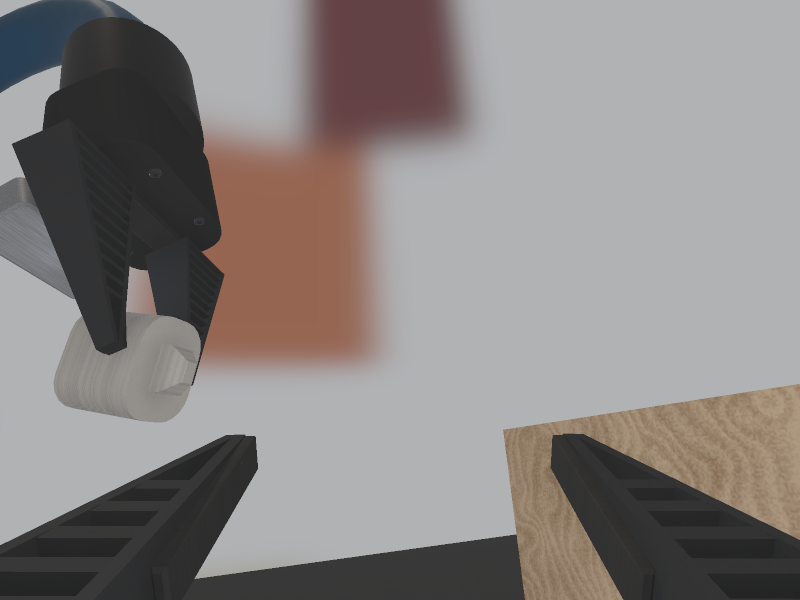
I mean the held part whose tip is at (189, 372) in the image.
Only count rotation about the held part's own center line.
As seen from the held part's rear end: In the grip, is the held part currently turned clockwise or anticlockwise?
Clockwise
